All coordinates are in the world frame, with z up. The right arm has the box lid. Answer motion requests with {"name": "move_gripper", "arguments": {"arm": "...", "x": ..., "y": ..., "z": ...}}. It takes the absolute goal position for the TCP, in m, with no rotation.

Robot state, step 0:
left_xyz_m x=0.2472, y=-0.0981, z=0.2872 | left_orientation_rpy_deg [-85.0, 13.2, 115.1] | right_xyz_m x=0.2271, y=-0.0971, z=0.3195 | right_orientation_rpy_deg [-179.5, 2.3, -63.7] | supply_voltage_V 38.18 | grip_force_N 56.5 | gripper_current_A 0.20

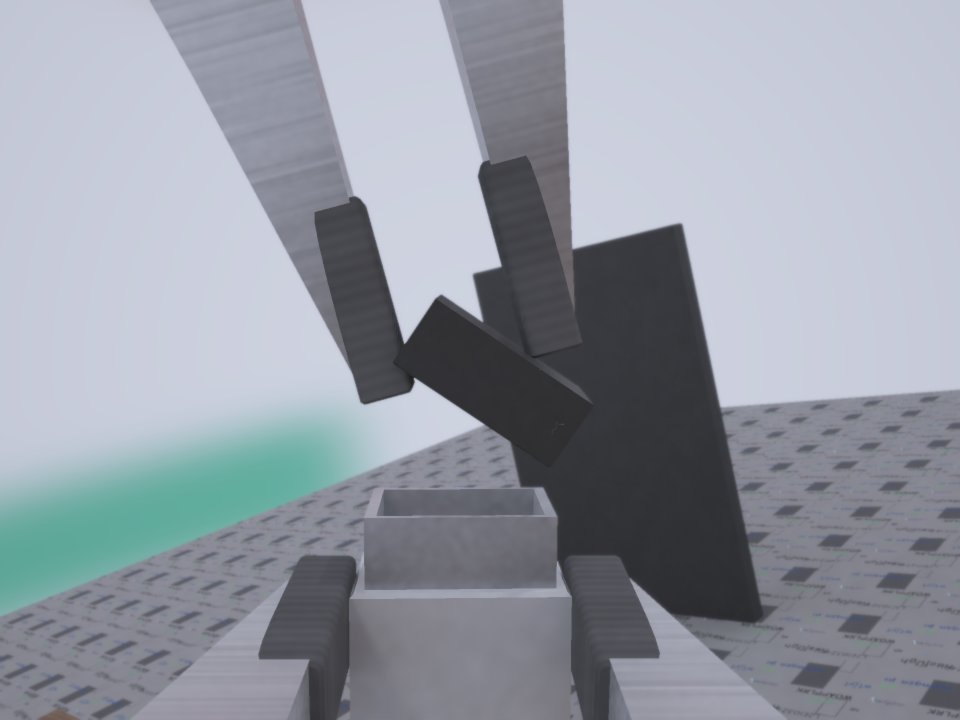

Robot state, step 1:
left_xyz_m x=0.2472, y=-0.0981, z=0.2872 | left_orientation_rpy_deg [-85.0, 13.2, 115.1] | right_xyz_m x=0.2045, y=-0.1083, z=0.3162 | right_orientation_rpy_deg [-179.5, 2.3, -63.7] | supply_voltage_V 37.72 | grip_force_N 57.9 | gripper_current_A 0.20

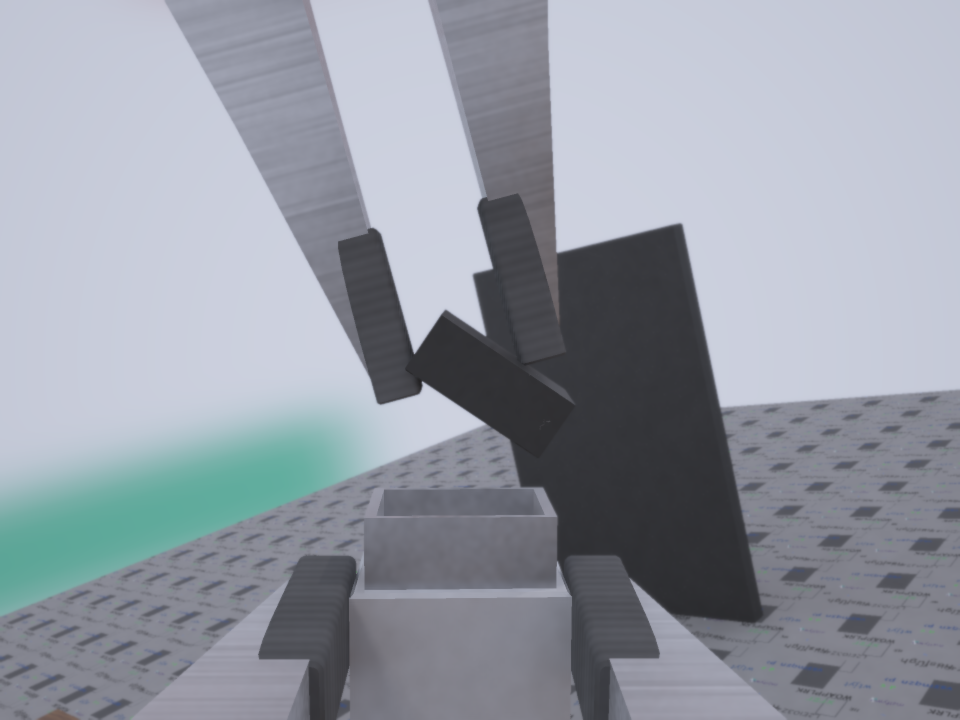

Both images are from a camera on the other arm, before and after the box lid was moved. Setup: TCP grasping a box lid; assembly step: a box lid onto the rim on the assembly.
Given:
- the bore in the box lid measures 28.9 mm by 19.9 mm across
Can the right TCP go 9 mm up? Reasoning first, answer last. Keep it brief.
Now at x=0.2045, y=-0.1083, z=0.3162
Move by x=0.0000, y=0.0000, z=0.0090
x: 0.2045 + 0.0000 = 0.2045
y: -0.1083 + 0.0000 = -0.1083
z: 0.3162 + 0.0090 = 0.3252
So: {"name": "move_gripper", "arguments": {"arm": "right", "x": 0.2045, "y": -0.1083, "z": 0.3252}}
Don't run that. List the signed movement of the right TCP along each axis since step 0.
x=-0.0226, y=-0.0112, z=-0.0033
